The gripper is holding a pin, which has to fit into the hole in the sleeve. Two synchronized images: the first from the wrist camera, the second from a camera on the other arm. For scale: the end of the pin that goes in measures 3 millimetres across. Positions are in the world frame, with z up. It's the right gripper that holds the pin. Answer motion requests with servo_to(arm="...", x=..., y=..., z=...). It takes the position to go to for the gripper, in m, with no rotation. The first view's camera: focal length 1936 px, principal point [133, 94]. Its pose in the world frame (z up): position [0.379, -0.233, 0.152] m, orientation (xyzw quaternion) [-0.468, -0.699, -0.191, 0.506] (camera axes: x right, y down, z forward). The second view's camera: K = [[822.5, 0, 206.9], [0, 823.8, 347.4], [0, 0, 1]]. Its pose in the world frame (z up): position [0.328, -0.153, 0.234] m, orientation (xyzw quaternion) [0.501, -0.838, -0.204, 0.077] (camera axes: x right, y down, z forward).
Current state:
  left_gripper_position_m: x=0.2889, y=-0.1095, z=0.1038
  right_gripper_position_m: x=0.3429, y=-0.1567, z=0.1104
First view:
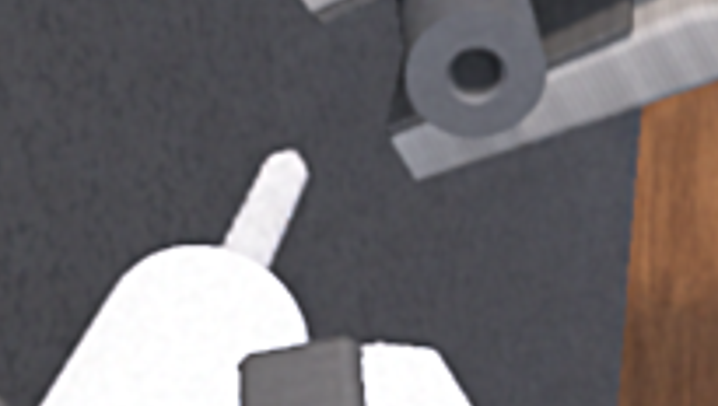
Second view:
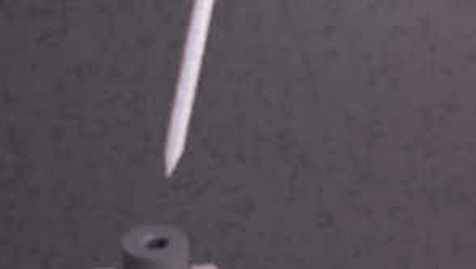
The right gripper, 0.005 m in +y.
servo_to(arm="right", x=0.3429, y=-0.1517, z=0.1104)
